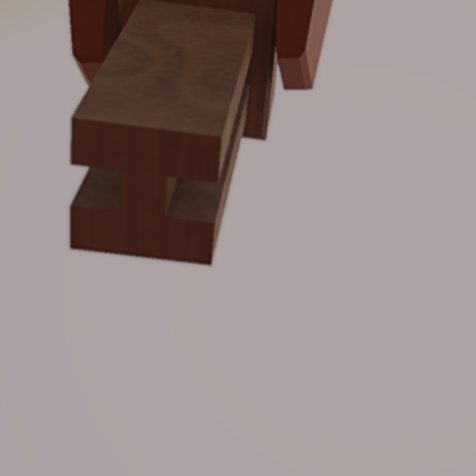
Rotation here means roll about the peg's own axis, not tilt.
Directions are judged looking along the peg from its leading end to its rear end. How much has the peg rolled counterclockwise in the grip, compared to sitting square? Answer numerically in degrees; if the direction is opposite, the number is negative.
-10.1
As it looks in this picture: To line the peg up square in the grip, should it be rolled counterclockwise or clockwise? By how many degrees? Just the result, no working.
10.1° counterclockwise
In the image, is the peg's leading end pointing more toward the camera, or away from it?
toward
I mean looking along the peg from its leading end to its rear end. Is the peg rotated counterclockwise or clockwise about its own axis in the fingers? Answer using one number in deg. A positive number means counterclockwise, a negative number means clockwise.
-10.1
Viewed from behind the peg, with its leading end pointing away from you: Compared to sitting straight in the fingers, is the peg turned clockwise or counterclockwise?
counterclockwise
